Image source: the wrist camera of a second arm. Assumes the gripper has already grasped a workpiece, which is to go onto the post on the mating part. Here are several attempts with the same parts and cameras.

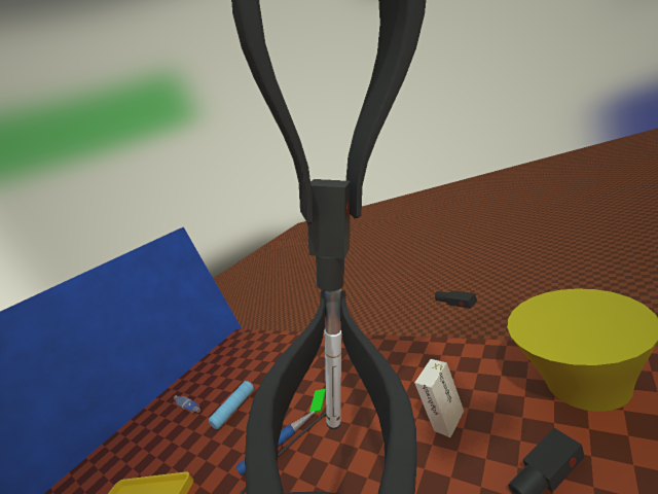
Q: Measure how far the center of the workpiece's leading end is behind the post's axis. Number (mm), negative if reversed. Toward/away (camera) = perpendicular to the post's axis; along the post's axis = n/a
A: -0.6
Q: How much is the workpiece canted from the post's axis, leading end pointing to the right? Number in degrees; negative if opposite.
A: 0
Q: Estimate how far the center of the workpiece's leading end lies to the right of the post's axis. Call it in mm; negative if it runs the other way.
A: -1.5
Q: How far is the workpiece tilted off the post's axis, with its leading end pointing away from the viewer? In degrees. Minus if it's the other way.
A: -2

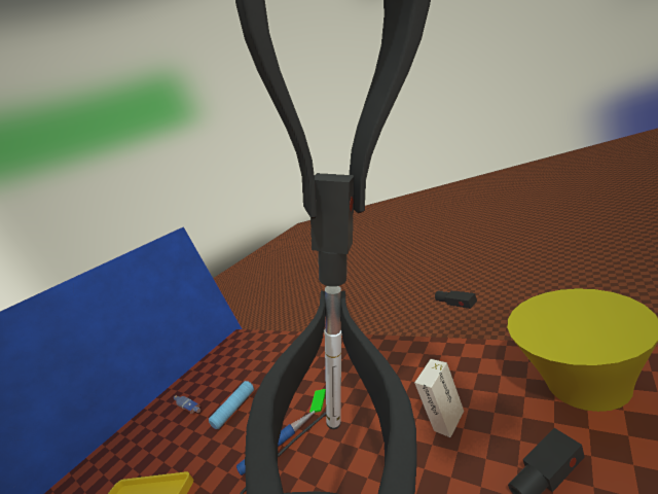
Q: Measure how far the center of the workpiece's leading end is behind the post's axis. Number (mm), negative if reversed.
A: 0.0
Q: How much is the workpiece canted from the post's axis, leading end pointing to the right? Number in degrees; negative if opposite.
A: 0
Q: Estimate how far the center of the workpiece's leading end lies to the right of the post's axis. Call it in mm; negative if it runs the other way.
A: 0.0
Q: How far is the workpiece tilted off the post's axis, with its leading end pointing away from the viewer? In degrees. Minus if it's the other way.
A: 0

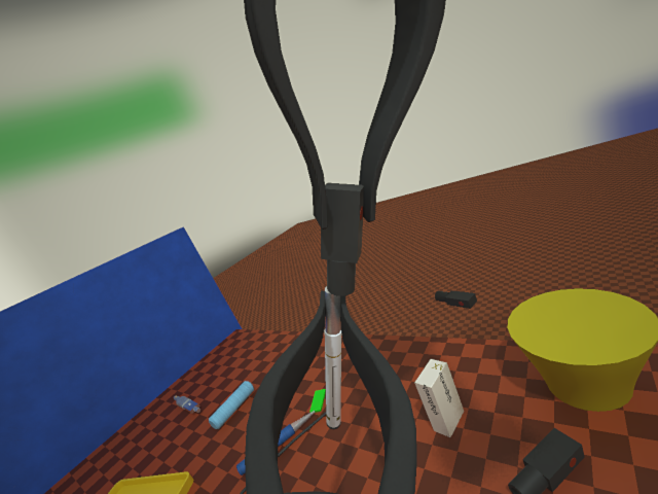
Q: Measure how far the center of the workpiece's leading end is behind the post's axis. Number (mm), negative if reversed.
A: -3.1
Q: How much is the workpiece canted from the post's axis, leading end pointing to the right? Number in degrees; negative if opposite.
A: -1
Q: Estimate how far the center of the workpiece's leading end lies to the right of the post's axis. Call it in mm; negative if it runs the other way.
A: 4.9
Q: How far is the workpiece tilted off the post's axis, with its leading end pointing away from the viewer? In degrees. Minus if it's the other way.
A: -3

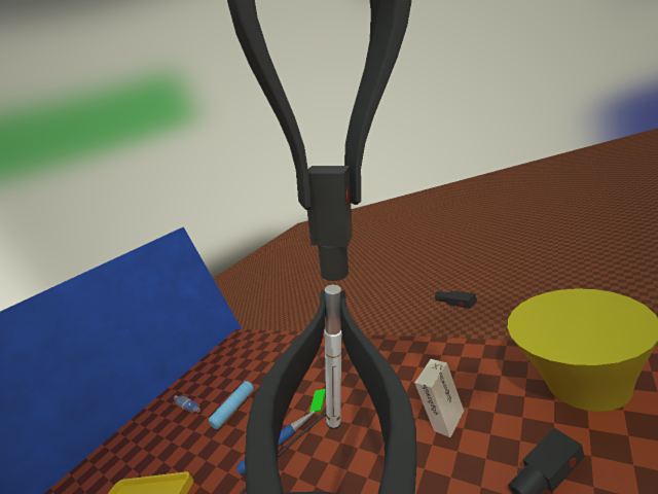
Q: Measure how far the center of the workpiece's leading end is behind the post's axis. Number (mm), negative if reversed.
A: -1.1
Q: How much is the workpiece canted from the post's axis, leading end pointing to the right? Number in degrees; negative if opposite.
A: 4
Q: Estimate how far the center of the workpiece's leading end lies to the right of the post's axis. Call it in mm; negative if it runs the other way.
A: 1.1
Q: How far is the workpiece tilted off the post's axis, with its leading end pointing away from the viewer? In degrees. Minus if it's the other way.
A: 1

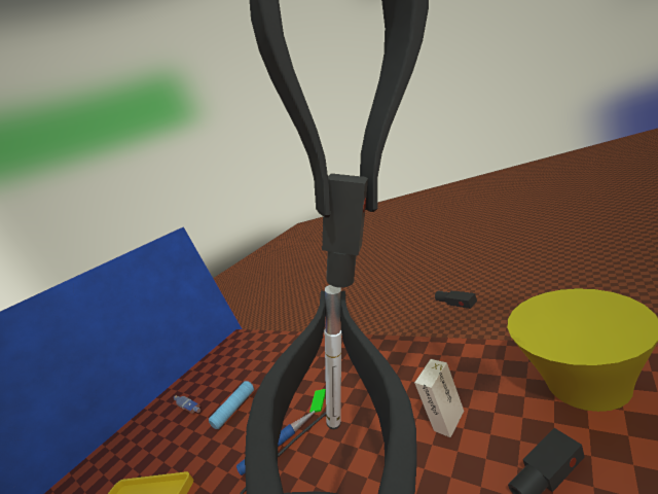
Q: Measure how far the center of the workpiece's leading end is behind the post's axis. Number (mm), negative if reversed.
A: -0.6
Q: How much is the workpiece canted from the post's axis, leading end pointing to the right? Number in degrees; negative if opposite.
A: -3
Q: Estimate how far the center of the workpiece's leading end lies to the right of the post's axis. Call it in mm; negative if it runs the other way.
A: 4.4
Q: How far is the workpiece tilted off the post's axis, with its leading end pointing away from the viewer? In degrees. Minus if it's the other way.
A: -1

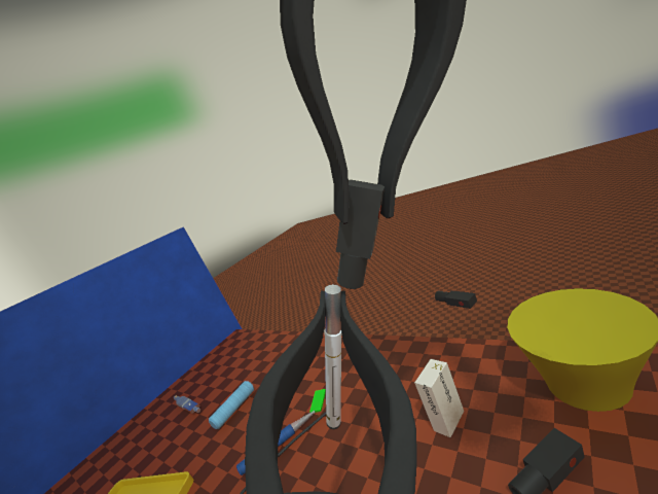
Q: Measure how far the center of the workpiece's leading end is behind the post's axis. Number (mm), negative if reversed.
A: 5.7
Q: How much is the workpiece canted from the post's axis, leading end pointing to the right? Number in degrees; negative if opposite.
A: -6
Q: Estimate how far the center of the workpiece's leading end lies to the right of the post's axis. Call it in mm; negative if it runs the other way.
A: 10.7
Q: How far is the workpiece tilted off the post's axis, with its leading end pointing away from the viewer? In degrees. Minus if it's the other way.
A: -2

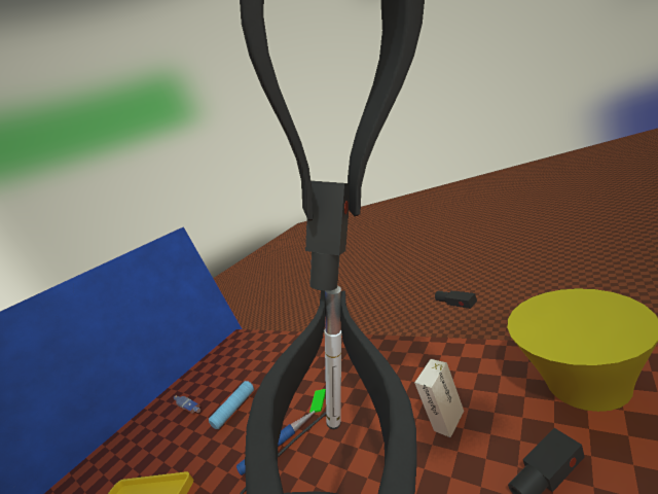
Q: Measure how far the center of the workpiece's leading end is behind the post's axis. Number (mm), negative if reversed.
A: -1.5
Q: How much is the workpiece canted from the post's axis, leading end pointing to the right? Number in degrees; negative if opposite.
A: -4
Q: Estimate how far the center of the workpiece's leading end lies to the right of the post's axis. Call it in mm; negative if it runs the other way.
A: -5.5
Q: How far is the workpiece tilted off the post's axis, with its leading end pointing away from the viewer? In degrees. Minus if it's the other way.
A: -15
